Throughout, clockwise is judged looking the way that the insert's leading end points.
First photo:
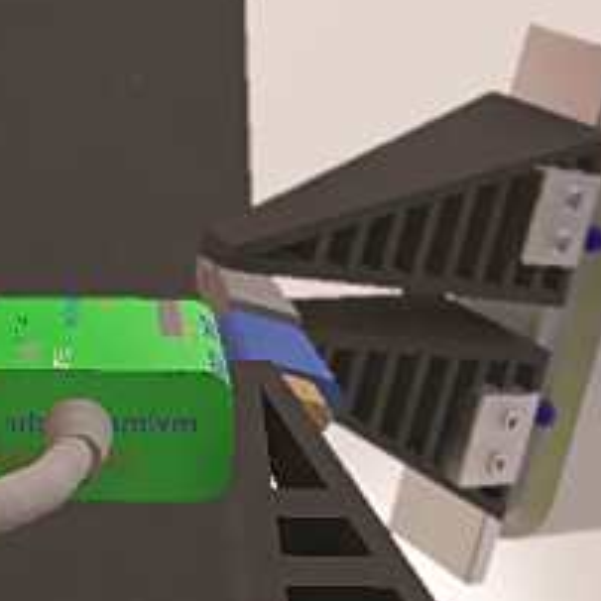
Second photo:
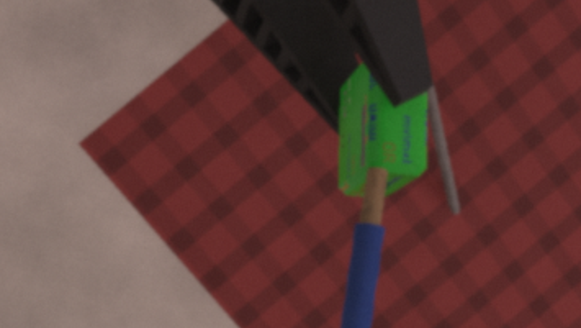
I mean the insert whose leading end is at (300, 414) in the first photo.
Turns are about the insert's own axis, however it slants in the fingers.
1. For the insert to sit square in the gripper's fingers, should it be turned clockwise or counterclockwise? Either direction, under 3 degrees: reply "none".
none
